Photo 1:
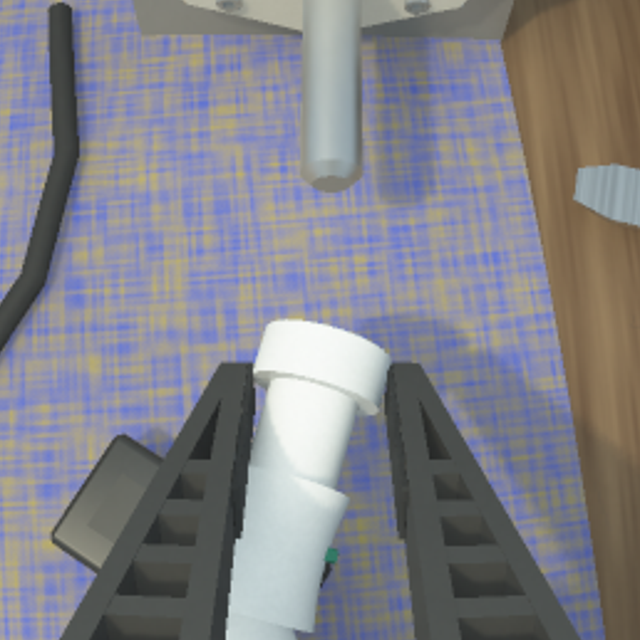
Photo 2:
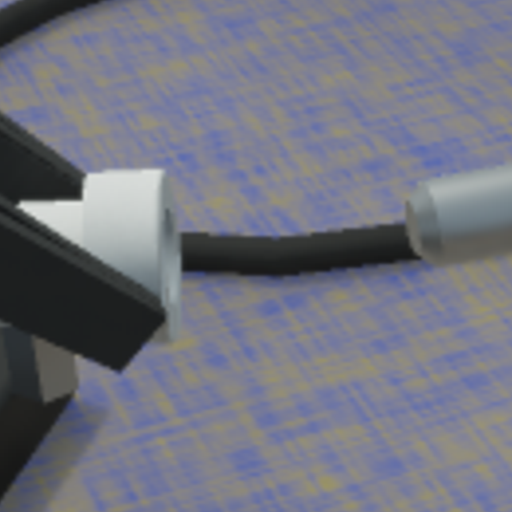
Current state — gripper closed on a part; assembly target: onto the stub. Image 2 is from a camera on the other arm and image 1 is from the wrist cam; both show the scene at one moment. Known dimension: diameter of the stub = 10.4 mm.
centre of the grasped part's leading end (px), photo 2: (170, 256)
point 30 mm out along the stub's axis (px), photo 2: (150, 277)
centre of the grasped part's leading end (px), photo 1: (328, 344)
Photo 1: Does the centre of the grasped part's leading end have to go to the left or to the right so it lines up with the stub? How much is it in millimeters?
0.4 mm right
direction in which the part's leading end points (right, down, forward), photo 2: [0.99, -0.06, 0.14]
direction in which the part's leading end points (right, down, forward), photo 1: [0.26, -0.89, 0.38]
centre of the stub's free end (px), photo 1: (331, 184)
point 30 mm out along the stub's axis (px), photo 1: (331, 363)
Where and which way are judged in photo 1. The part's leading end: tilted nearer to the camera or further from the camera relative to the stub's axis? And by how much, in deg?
0.4 degrees further
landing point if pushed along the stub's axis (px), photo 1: (329, 179)
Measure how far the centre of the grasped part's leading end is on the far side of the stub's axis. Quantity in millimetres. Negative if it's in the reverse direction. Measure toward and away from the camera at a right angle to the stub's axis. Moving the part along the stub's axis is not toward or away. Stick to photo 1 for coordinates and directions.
-1.9
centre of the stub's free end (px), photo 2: (412, 227)
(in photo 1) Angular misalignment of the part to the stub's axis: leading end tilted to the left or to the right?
right
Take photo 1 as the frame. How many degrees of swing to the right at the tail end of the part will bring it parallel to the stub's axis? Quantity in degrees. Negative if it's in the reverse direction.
15.3
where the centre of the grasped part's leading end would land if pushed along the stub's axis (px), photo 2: (410, 211)
